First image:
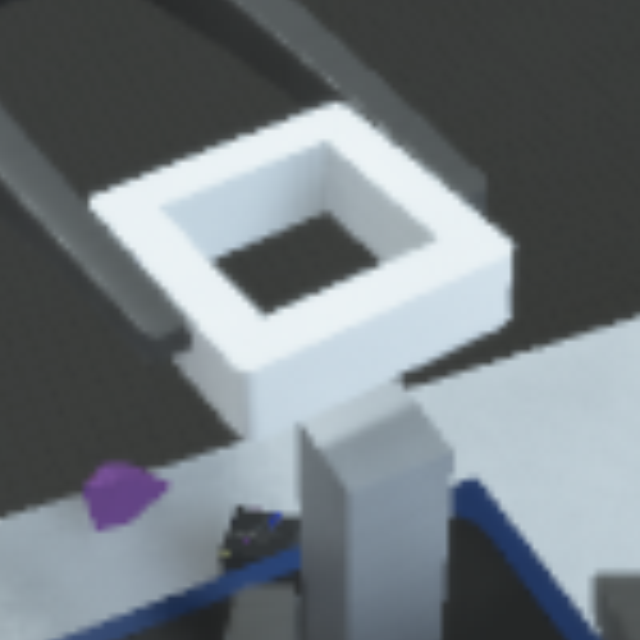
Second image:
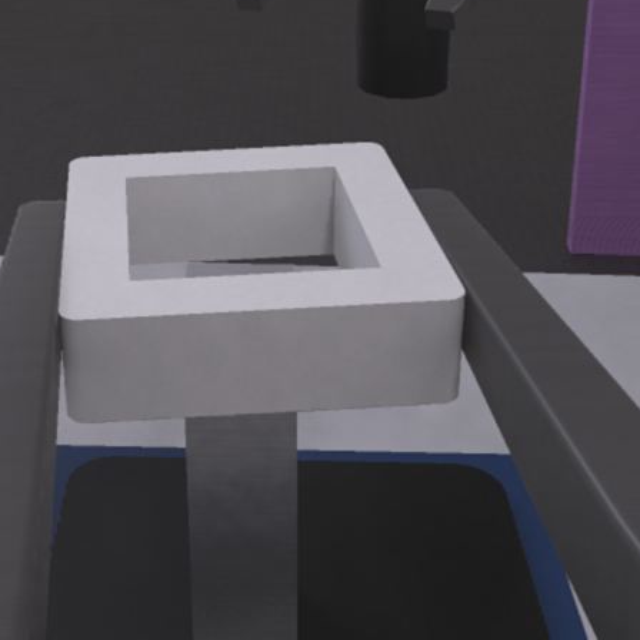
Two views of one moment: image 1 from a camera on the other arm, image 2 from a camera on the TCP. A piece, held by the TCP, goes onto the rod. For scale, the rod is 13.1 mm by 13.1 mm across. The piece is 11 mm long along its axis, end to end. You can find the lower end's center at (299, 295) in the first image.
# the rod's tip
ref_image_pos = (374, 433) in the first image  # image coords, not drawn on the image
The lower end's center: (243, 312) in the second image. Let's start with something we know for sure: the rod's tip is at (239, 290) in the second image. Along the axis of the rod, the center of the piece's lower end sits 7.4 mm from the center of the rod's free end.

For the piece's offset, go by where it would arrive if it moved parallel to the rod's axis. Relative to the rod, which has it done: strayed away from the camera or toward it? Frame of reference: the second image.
toward
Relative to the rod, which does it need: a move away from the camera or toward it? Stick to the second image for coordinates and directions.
away
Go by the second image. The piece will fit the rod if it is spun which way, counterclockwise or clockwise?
clockwise
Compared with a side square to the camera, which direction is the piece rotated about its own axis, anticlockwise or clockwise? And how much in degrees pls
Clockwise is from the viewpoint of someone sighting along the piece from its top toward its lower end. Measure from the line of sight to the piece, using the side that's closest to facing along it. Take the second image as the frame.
anticlockwise, 5.7 degrees
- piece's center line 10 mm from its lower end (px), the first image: (296, 227)
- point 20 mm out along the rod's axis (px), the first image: (376, 297)
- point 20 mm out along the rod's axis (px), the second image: (236, 134)
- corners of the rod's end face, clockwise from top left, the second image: (187, 264), (293, 264), (297, 320), (180, 319)
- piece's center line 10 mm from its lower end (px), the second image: (241, 224)
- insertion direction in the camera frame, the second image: [0.05, 0.94, 0.34]
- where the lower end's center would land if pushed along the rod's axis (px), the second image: (244, 373)
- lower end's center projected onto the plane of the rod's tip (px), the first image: (300, 342)
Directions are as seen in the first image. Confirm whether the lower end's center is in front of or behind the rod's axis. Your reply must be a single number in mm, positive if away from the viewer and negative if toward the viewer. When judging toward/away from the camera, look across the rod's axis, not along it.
15.0
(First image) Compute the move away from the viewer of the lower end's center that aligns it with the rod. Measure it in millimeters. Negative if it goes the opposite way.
-15.0
